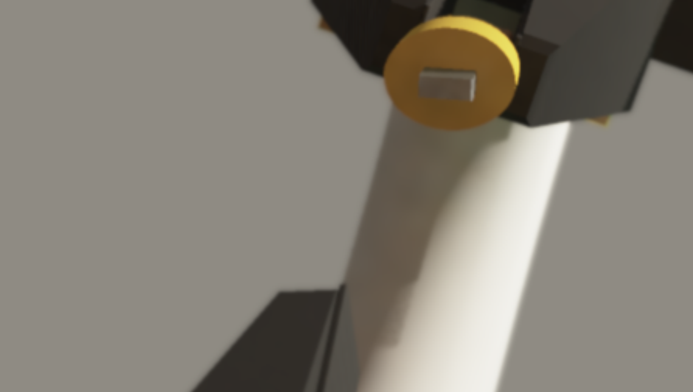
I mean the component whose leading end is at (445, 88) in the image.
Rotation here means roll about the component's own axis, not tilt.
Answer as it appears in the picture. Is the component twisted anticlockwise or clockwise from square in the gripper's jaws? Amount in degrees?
Anticlockwise, 15°
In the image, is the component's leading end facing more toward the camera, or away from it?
Toward
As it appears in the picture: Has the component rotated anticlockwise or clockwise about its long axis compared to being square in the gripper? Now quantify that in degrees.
Anticlockwise, 15°
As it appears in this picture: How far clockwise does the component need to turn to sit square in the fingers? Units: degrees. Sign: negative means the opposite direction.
15
